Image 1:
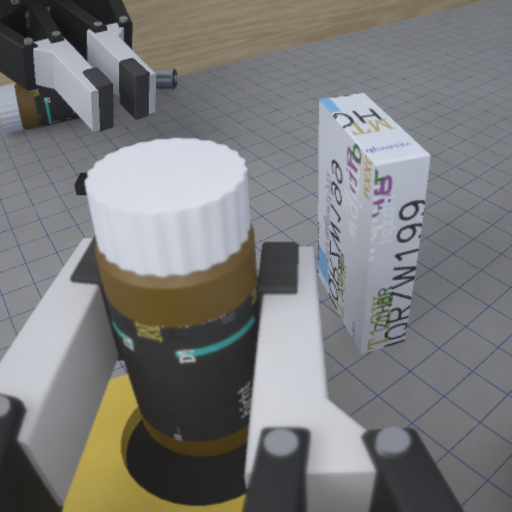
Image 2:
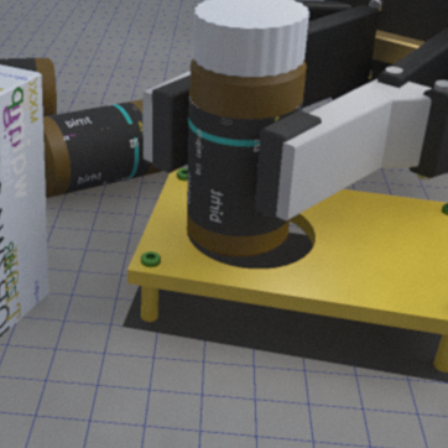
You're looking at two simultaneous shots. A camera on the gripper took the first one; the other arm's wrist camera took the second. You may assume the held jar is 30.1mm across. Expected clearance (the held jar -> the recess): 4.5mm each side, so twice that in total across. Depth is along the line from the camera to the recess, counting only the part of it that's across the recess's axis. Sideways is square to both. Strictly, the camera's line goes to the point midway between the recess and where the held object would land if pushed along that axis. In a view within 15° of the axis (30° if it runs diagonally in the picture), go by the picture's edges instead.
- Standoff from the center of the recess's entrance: 2.4 mm
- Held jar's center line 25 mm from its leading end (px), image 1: x=190, y=340
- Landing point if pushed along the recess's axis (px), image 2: x=236, y=239
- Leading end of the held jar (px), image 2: x=236, y=232
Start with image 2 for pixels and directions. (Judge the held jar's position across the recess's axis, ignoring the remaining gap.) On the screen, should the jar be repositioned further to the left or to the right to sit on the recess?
It should be repositioned further to the right.
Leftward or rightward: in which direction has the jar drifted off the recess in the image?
Leftward
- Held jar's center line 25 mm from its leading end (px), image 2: x=241, y=157
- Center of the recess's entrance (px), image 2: x=250, y=231
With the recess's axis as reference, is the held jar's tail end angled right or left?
Left
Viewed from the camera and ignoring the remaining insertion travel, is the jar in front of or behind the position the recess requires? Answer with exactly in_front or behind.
in_front
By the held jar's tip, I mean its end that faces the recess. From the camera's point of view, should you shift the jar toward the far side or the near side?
The far side
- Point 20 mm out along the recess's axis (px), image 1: x=185, y=383
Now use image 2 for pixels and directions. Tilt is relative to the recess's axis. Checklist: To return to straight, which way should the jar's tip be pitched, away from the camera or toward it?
The tip should be pitched 1.9° away from the camera.
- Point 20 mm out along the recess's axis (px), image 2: x=257, y=173
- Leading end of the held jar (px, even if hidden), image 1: x=204, y=410
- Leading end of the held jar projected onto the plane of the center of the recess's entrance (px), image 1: x=206, y=416
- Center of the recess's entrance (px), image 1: x=201, y=436
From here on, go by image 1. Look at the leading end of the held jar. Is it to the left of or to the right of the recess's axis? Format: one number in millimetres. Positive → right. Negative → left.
2.6
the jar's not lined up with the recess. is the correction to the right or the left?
to the left
